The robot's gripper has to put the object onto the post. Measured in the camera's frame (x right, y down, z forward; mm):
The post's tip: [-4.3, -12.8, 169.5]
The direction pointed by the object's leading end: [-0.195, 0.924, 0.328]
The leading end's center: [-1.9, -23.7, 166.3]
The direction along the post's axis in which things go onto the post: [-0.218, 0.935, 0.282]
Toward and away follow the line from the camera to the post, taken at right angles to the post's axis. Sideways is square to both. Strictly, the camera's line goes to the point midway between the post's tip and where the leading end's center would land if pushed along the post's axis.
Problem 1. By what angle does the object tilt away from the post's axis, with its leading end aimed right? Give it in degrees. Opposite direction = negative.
1
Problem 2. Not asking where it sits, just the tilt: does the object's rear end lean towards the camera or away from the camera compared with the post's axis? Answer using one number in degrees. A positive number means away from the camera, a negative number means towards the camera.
-3
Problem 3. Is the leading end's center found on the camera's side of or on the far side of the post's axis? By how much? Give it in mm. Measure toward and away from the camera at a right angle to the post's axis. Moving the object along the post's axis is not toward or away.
far side, 0.1 mm
